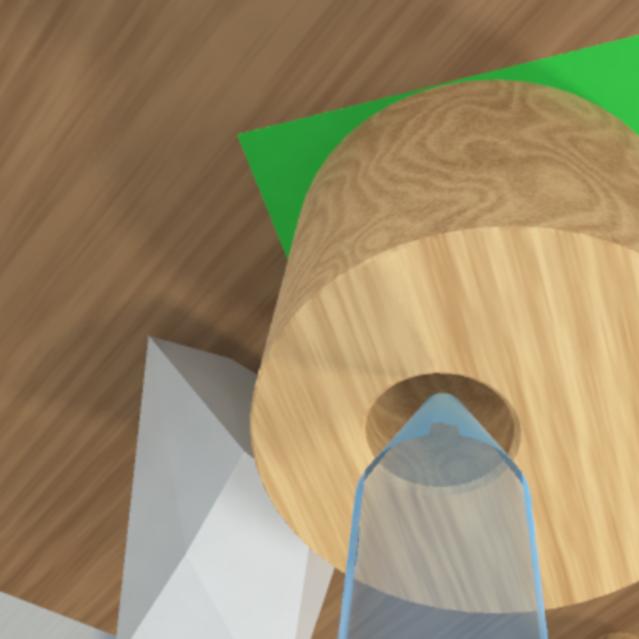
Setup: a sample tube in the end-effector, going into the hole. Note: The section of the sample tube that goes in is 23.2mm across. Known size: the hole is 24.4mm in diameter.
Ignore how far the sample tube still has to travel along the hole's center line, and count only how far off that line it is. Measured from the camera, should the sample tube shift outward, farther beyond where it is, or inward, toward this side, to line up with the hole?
Outward

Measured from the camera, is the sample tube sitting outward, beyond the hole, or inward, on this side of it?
Inward

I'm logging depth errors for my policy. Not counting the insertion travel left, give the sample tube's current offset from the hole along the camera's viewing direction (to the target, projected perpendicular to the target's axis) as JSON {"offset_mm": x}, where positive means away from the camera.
{"offset_mm": -11.7}

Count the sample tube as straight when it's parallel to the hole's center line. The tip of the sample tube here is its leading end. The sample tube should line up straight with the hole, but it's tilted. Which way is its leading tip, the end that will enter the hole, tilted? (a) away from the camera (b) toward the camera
a

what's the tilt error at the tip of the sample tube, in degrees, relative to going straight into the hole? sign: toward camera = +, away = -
-4.5°

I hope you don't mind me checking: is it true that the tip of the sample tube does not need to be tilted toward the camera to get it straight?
No
